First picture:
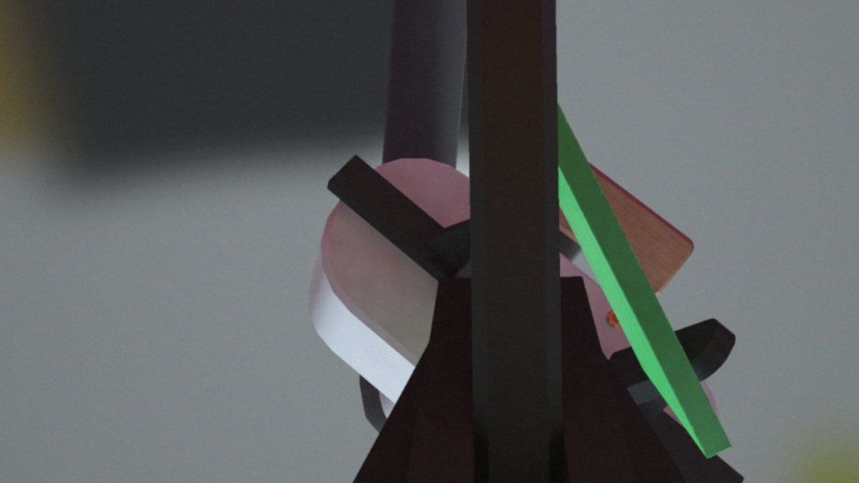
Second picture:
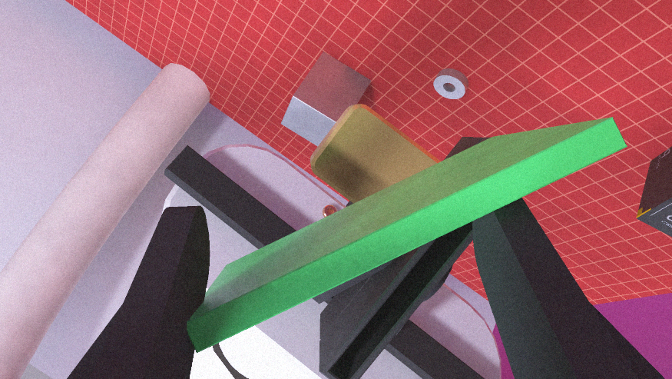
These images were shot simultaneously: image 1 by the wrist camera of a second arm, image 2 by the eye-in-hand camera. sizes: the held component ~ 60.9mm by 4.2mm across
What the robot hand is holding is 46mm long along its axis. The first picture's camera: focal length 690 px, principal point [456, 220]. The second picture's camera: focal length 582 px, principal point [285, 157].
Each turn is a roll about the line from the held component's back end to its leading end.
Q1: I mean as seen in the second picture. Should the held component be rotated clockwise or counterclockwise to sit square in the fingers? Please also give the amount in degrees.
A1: clockwise, 23°
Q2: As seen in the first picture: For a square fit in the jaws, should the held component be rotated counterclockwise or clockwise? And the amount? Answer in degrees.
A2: counterclockwise, 23°
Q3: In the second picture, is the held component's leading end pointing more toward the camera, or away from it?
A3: away
